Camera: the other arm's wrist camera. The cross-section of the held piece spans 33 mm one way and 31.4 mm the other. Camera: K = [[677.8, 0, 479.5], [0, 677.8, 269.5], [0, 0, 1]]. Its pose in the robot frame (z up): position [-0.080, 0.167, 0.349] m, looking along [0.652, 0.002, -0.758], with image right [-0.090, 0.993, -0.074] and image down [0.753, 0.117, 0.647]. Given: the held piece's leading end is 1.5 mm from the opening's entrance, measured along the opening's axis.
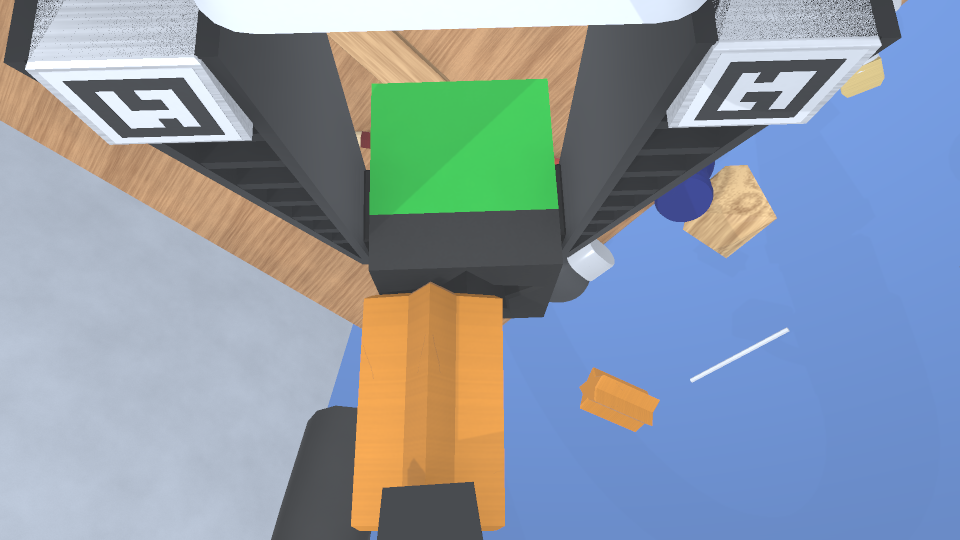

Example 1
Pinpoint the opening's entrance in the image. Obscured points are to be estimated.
(467, 296)
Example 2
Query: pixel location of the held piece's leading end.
(434, 301)
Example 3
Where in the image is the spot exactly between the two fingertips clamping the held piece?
(434, 487)
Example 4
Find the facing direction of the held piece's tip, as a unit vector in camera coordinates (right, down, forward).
[0.00, -0.94, 0.33]
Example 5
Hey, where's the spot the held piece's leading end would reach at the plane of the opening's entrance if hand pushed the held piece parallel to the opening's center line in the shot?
(434, 295)
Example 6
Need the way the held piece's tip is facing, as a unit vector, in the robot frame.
[-0.50, -0.11, -0.86]
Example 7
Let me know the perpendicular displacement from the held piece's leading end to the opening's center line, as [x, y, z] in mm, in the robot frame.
[1.1, 8.0, -2.0]
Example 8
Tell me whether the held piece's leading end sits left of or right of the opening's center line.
left
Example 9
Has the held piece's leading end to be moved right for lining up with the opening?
yes
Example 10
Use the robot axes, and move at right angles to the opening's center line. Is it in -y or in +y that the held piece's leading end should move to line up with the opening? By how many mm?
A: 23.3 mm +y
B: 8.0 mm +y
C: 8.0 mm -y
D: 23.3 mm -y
B
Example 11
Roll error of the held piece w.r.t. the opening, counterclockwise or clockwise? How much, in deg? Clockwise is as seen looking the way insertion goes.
0 degrees
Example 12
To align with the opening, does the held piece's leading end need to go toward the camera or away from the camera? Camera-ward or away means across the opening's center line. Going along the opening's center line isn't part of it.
away
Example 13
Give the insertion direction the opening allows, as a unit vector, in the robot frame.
[-0.49, -0.15, -0.86]
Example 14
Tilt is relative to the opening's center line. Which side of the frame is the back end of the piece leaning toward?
Left
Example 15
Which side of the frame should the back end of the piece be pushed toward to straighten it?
Right
